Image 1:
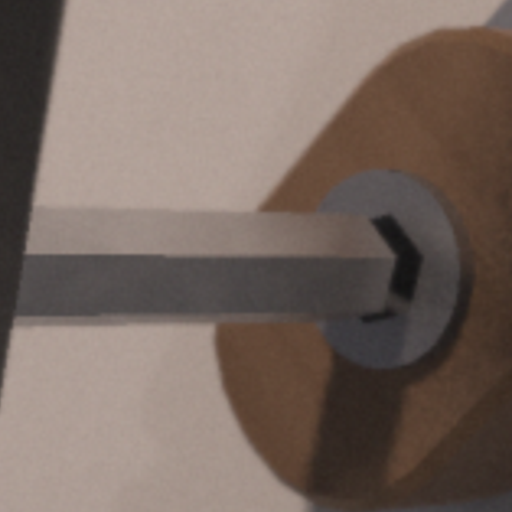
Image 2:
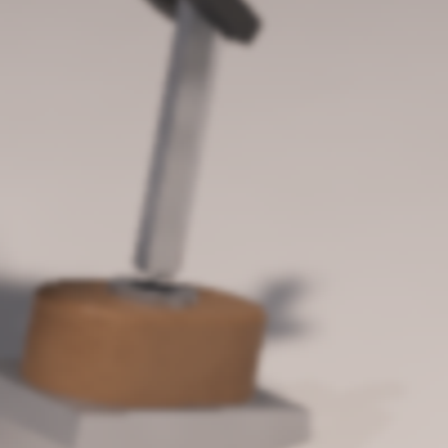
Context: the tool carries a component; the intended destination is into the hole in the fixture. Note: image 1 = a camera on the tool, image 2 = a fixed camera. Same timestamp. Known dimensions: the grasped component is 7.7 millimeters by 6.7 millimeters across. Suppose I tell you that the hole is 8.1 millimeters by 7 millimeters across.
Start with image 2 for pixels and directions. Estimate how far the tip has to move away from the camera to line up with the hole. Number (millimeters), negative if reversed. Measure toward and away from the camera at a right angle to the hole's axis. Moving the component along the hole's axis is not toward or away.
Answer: 0.0

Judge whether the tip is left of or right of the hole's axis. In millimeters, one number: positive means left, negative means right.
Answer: 0.0

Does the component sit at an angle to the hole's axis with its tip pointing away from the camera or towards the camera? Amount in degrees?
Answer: 0°
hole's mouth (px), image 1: [377, 268]
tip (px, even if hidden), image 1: [356, 268]
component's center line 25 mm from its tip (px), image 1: [86, 267]
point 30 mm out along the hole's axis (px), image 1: [51, 266]
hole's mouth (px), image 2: [152, 286]
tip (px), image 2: [155, 272]
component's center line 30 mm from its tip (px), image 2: [191, 76]
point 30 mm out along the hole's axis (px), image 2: [188, 90]
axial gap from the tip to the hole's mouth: 2.2 mm
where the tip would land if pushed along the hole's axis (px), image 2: [153, 287]
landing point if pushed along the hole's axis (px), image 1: [377, 268]
